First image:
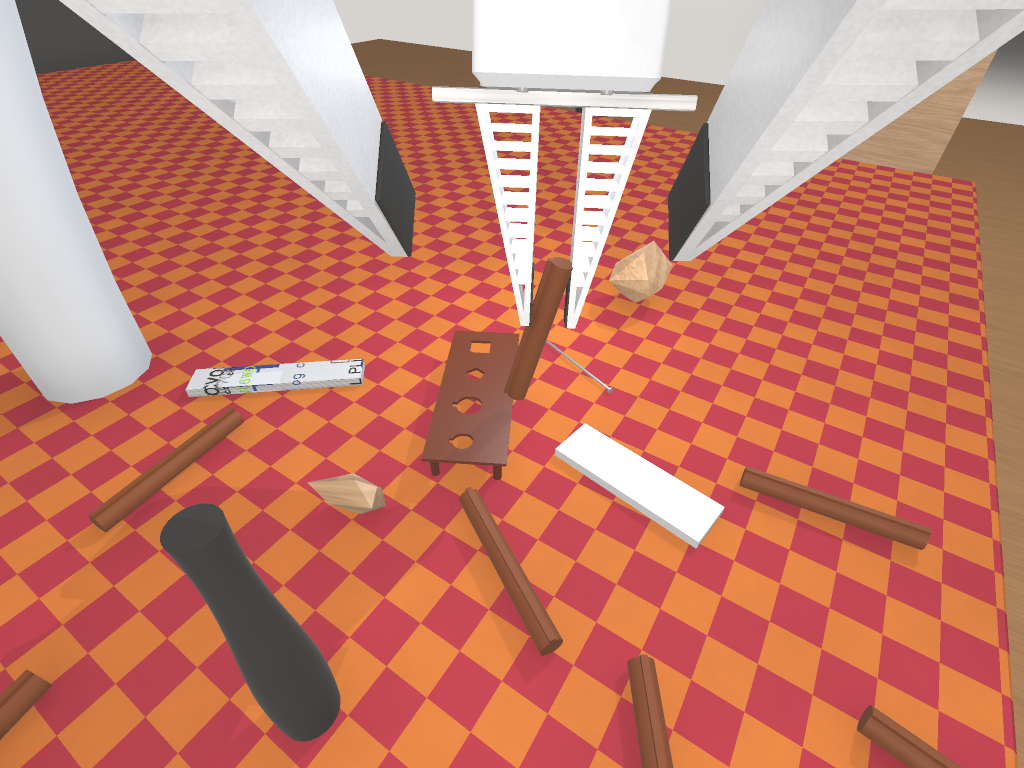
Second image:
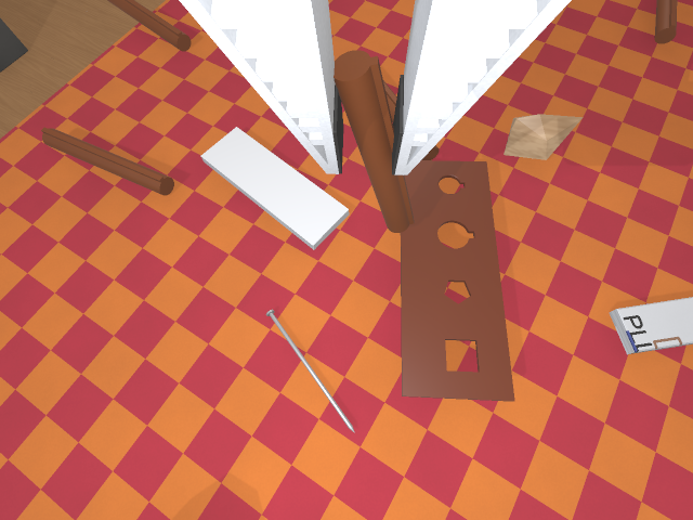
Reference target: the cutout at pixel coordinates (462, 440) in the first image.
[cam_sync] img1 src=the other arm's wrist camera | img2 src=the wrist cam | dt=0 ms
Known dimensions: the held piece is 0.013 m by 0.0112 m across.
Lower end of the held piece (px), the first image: (516, 393)
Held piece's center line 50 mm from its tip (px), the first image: (540, 326)
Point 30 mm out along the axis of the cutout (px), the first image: (459, 401)
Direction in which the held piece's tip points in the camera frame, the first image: [-0.25, 0.73, 0.64]
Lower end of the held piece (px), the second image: (398, 222)
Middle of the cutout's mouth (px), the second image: (450, 184)
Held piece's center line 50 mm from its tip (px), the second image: (377, 155)
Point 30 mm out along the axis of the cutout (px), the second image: (464, 145)
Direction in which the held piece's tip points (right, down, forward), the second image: [0.26, 0.38, 0.89]
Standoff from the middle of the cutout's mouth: 11 mm
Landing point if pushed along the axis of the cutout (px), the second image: (396, 233)
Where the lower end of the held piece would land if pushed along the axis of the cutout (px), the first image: (515, 407)
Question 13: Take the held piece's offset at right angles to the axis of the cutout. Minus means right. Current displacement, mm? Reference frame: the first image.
-32 mm
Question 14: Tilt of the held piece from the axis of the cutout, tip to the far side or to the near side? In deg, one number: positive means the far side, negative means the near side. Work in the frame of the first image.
1
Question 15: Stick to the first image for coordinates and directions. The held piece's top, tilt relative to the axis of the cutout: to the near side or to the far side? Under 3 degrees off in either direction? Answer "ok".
ok
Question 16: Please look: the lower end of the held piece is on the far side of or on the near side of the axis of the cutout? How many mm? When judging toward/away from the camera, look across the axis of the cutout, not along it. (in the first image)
Far side, 27 mm
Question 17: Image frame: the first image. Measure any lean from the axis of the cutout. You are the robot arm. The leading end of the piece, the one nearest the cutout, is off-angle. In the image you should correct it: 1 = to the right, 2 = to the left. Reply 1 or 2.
1
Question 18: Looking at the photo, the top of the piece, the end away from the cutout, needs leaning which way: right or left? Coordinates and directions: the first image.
left
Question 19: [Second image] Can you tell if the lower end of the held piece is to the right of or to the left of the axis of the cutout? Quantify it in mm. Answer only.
Left, 19 mm
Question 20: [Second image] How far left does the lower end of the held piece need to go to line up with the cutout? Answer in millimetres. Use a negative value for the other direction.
-19
